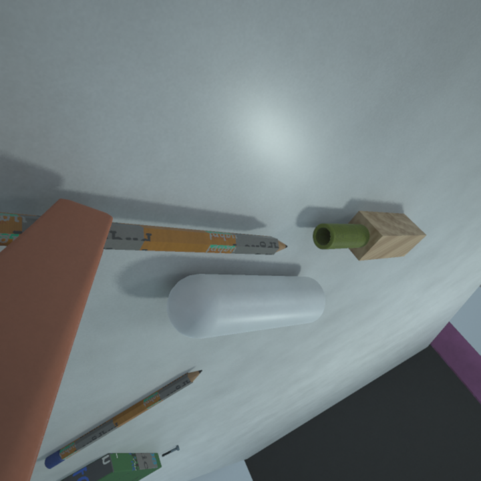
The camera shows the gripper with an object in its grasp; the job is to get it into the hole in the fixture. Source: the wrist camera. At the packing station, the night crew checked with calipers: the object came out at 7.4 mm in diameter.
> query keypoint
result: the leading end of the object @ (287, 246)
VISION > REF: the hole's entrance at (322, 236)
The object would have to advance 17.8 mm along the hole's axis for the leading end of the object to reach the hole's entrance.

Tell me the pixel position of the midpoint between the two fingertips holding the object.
(83, 226)
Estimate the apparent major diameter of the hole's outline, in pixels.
18 px
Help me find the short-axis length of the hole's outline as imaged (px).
15 px
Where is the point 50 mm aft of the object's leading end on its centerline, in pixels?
(182, 240)
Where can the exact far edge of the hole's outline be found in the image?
(315, 236)
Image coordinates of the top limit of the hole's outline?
(322, 227)
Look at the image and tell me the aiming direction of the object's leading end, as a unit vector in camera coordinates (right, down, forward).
[0.73, 0.05, 0.68]
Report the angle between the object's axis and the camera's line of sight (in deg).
39°
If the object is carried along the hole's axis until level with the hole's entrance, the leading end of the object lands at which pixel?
(315, 245)
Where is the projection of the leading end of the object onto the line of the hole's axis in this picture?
(293, 236)
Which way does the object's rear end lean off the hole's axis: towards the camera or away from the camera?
towards
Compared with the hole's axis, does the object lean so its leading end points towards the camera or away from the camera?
away
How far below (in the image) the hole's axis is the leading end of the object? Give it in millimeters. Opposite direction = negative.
4
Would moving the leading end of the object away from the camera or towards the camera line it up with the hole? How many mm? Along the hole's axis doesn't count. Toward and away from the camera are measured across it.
towards, 4 mm
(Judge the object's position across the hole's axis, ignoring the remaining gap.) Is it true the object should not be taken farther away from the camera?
Yes
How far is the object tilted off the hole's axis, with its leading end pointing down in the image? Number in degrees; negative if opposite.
4
